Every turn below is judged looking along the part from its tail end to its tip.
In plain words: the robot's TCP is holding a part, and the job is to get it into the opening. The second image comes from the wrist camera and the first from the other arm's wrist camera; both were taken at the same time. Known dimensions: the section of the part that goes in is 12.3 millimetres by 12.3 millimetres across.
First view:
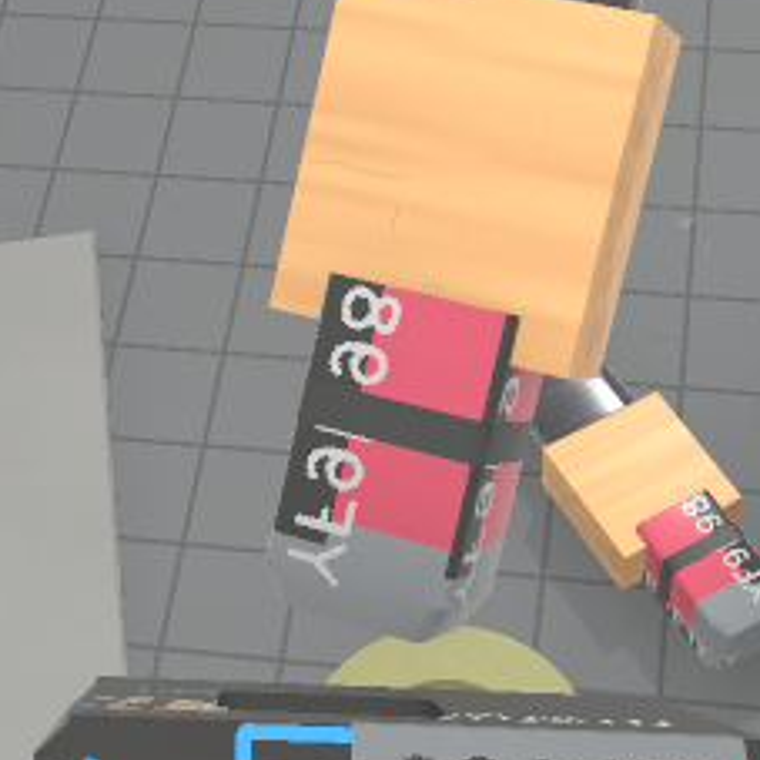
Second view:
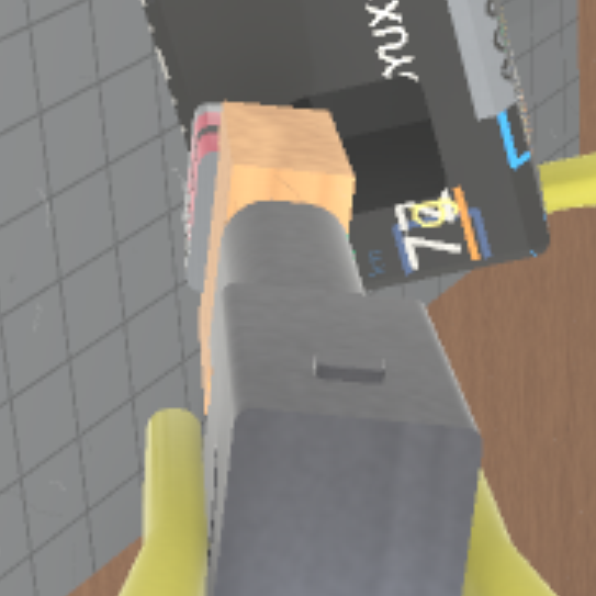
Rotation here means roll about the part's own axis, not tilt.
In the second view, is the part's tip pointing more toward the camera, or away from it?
Away
